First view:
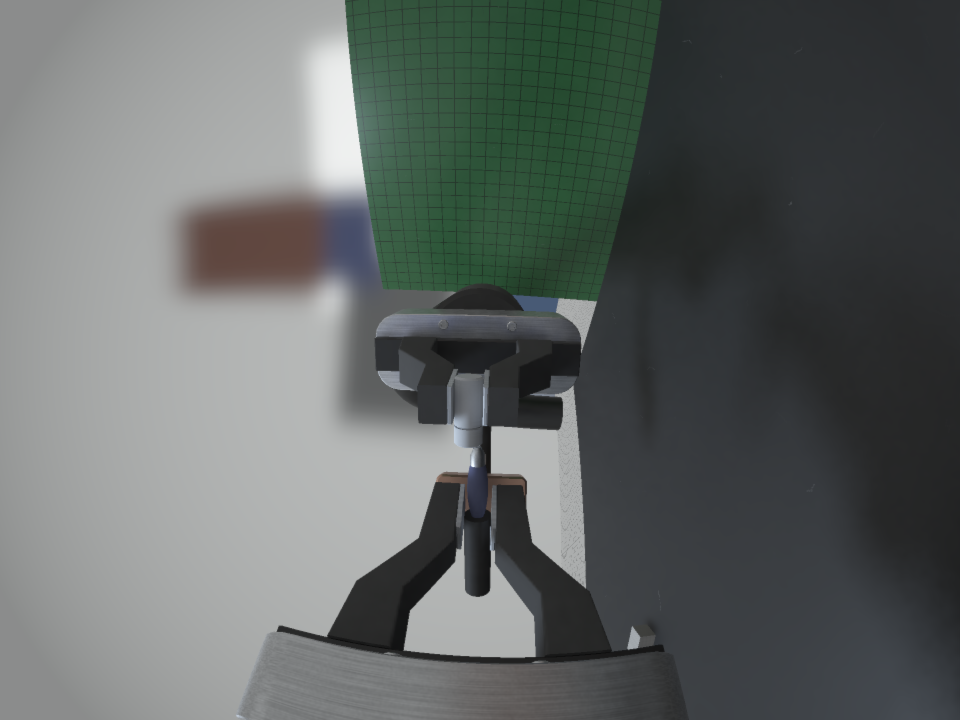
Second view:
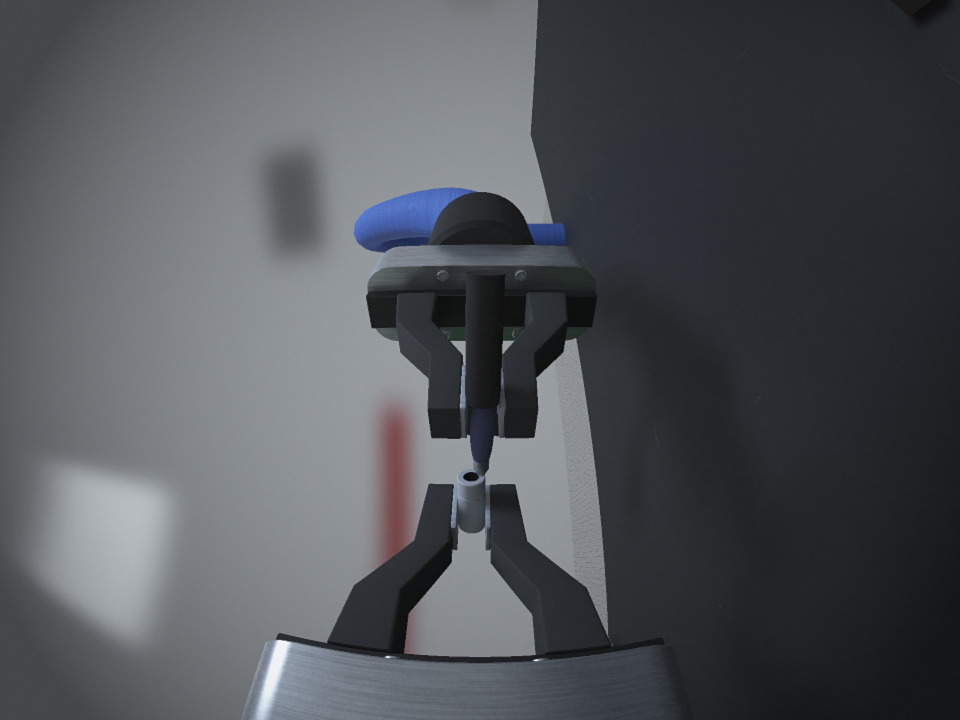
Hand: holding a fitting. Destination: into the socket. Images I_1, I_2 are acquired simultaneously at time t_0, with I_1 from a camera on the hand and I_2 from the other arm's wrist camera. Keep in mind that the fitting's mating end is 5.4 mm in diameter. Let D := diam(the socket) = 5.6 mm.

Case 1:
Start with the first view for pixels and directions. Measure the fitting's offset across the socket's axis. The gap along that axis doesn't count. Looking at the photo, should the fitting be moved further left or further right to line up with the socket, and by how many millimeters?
Further left, 3 mm
